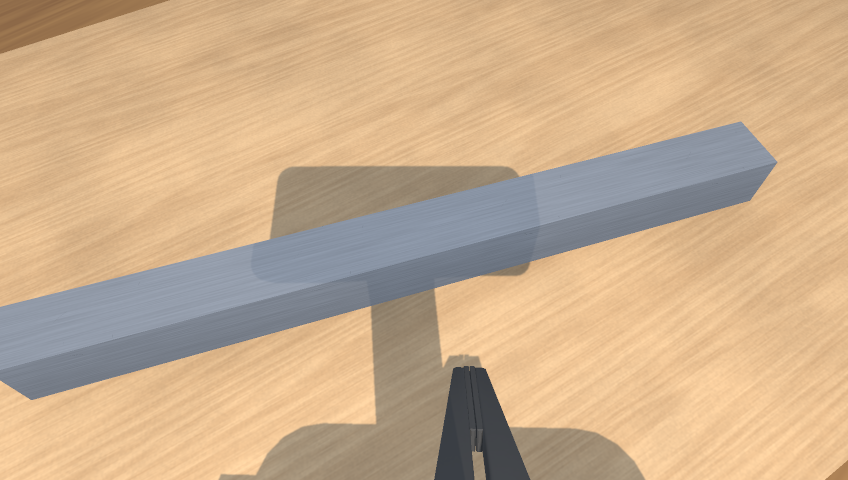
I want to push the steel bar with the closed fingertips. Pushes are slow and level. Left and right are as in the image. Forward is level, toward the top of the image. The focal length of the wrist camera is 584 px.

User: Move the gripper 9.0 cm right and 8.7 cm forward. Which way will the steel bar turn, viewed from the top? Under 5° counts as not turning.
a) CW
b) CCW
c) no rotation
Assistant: b
